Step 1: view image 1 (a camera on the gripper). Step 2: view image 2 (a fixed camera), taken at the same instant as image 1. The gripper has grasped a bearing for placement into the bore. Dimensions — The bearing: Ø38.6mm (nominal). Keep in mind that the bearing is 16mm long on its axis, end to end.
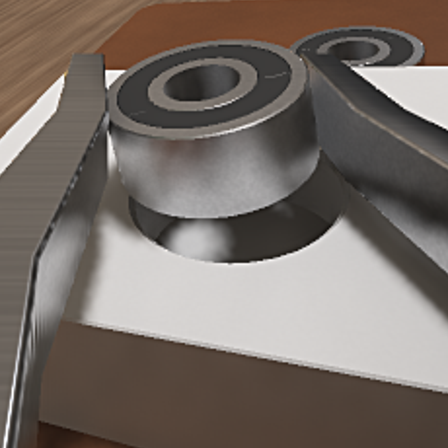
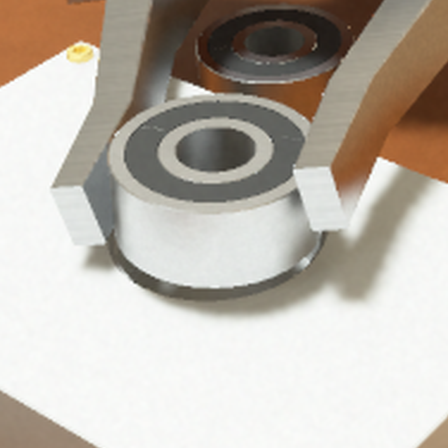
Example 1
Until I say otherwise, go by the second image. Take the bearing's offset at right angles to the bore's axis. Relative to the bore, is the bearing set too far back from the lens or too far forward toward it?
Too far forward toward the lens, 4.6 mm.

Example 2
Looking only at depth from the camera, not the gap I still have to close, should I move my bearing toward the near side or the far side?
Toward the far side.

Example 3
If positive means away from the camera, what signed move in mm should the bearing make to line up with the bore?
+4.6 mm

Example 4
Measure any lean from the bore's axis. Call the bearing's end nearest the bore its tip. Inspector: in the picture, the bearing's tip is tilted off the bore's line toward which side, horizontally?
Left
